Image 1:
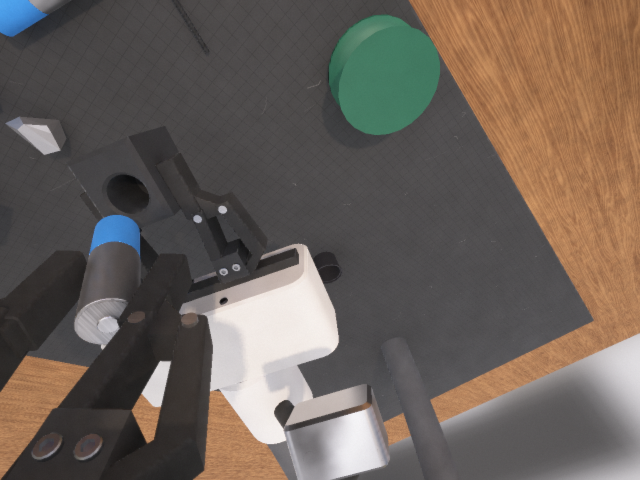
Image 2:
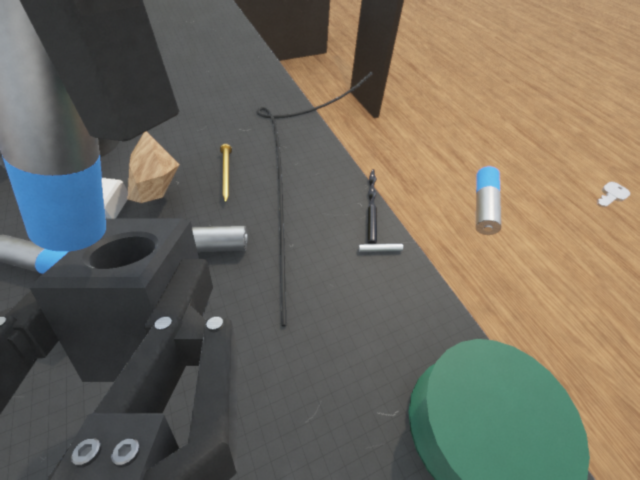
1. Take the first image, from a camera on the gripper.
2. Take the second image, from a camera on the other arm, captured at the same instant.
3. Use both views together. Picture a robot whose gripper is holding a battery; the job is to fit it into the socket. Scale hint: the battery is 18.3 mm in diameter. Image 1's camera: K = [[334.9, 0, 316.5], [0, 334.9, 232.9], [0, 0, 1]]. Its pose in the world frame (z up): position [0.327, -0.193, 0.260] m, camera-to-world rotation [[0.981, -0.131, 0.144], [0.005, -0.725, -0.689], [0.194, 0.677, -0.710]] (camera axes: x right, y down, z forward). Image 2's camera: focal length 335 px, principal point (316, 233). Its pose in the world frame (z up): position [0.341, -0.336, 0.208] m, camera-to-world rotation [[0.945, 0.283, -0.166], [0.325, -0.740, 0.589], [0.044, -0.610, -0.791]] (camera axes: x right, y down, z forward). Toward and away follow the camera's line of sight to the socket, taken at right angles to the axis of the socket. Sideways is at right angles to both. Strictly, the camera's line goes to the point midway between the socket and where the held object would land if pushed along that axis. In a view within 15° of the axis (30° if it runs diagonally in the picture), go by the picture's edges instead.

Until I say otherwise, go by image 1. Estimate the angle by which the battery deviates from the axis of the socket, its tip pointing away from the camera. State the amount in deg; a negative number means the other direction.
18
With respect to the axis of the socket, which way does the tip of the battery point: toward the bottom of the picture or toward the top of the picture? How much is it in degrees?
17° up
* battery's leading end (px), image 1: (117, 232)
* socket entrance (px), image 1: (126, 195)
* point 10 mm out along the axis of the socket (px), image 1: (116, 201)
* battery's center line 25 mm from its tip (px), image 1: (115, 259)
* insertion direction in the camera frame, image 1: [-0.03, -0.41, 0.91]
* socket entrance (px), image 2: (121, 248)
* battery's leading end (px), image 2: (68, 228)
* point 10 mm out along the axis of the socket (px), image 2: (112, 223)
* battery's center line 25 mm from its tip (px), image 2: (54, 156)
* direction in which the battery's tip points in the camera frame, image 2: [-0.35, 0.67, 0.65]
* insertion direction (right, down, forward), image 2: [0.00, 0.86, 0.51]
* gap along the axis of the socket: 15.3 mm
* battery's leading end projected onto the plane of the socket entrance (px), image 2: (87, 270)
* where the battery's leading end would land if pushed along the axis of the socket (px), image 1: (133, 220)
